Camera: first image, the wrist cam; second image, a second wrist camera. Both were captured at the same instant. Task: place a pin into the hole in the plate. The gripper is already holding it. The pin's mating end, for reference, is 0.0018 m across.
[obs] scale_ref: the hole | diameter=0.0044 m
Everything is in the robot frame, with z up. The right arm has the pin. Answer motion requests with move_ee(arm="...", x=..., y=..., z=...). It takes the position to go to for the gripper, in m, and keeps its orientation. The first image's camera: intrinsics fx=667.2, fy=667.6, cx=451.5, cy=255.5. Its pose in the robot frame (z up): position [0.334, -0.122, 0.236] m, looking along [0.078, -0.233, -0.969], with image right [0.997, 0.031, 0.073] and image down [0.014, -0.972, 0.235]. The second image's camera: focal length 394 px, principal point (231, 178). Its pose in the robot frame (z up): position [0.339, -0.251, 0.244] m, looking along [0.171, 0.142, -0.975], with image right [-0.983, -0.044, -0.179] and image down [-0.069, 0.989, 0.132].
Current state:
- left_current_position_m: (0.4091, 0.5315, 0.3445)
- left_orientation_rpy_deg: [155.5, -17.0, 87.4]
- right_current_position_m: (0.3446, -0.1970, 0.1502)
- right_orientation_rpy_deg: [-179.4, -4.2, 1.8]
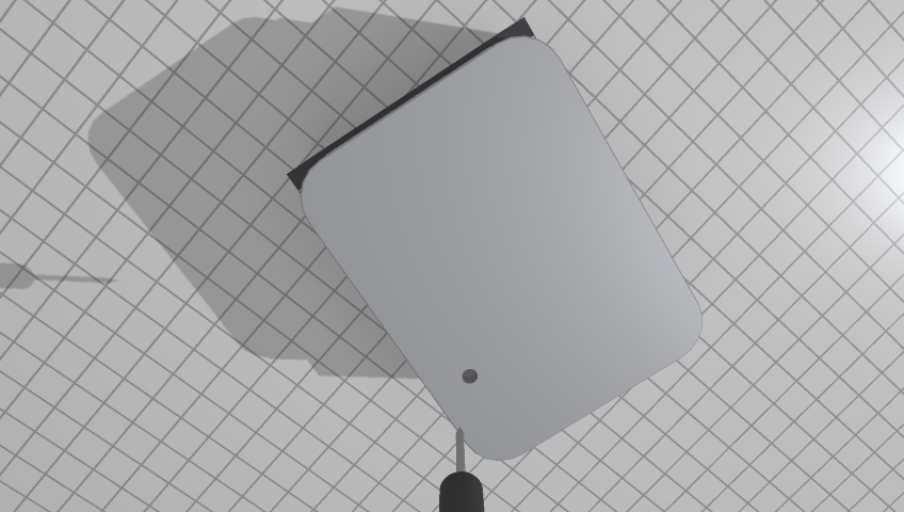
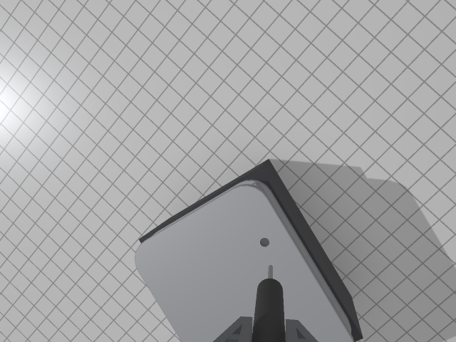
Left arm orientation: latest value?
[155.5, -17.0, 87.4]
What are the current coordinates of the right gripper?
(0.3446, -0.1970, 0.1502)
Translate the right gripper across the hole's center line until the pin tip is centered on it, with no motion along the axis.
move_ee(arm="right", x=0.3498, y=-0.1969, z=0.1502)
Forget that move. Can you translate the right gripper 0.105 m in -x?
move_ee(arm="right", x=0.2396, y=-0.1970, z=0.1502)
